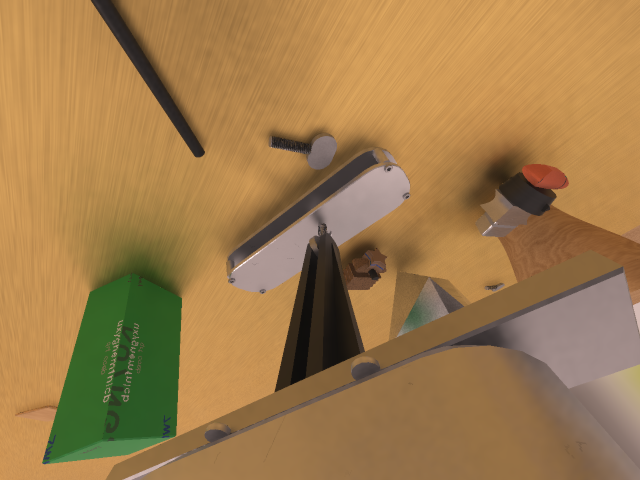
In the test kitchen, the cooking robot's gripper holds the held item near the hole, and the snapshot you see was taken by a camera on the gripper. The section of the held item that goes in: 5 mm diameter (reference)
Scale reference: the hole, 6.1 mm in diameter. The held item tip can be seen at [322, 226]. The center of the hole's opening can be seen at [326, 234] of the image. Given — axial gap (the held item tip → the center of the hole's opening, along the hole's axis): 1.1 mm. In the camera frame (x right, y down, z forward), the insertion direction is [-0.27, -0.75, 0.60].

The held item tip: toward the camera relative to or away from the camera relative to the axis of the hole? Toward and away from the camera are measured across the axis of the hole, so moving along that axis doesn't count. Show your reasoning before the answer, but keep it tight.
Tip at [322, 226], hole at [326, 234]
Gap along the axis ≈ 1.1 mm
Pushed straight in, it lands at [321, 225]
Its miss has a component of 10.4 px toward the camera
Scale that way ≈ 1.11 px/mm
Offset = 10.4 / 1.11 = 9.4 mm
So: toward
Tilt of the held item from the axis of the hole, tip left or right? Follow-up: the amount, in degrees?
right, 8 degrees
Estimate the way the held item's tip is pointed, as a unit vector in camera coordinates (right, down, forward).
[-0.02, -0.51, 0.86]
